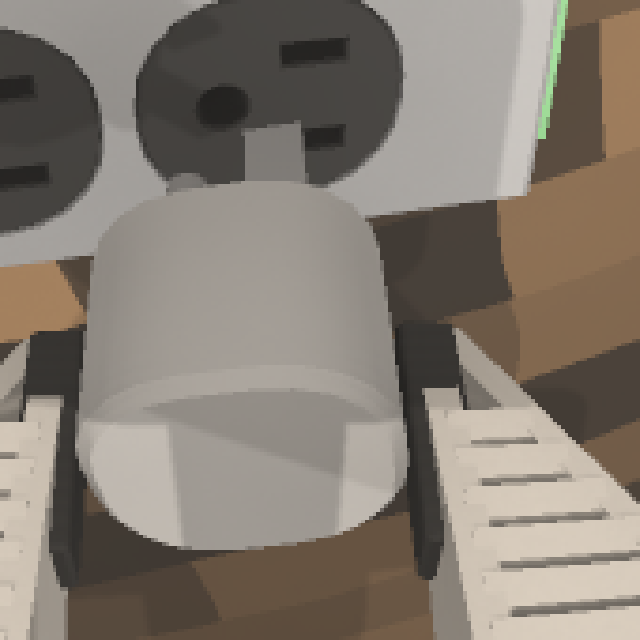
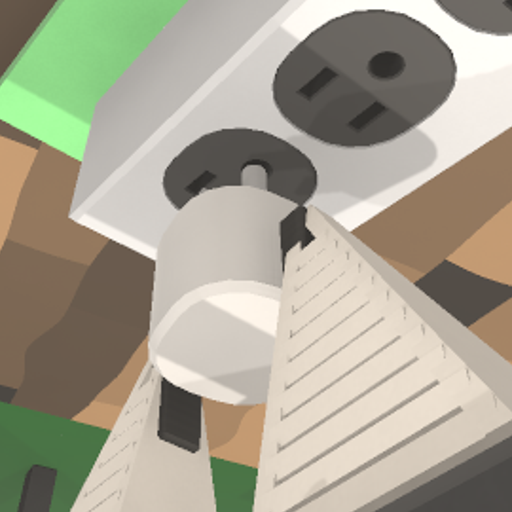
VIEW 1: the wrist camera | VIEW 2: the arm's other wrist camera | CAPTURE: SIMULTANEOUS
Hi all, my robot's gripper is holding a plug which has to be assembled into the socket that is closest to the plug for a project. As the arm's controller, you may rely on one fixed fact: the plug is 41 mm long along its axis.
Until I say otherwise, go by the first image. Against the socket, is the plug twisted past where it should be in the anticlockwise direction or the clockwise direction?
anticlockwise
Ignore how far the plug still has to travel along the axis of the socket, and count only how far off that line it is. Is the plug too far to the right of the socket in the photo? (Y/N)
N
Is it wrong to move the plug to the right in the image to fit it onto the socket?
No
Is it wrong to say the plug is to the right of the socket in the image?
Yes
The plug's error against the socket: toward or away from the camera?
Away
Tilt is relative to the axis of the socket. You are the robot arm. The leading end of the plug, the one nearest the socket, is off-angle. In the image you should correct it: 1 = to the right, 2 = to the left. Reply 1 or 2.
2
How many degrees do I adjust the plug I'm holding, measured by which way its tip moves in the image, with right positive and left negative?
-10°
